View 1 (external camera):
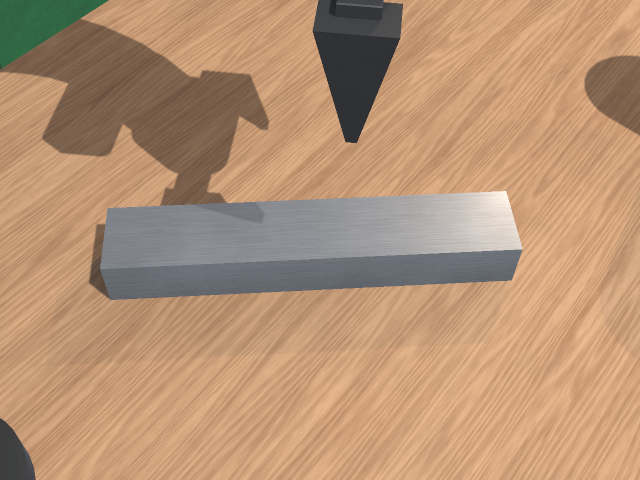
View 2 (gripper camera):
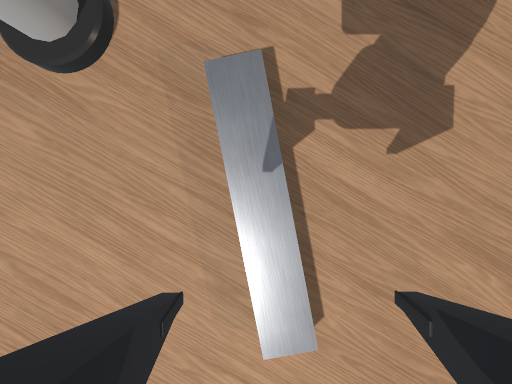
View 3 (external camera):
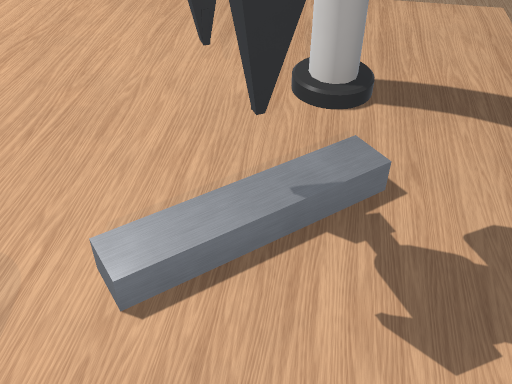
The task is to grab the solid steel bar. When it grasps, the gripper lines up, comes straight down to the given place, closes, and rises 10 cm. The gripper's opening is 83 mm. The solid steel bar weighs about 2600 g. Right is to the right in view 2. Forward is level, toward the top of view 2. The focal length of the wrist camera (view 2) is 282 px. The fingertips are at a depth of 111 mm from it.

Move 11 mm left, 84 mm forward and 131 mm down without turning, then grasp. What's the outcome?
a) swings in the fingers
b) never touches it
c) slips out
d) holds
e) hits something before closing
a

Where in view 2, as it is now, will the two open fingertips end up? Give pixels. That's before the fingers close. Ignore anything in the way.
(211, 133) and (310, 132)

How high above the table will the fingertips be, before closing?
11 mm

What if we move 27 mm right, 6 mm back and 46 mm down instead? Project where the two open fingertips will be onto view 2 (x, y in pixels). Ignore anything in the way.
(253, 272) and (403, 271)

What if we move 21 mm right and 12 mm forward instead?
(236, 266) and (449, 265)

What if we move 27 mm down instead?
(198, 273) and (367, 272)

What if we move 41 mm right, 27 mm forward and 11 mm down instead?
(285, 226) and (483, 224)

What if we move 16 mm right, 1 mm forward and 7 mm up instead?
(220, 302) and (446, 301)

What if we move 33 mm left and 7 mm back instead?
(101, 314) and (308, 314)

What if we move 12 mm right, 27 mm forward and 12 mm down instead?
(217, 224) and (410, 222)
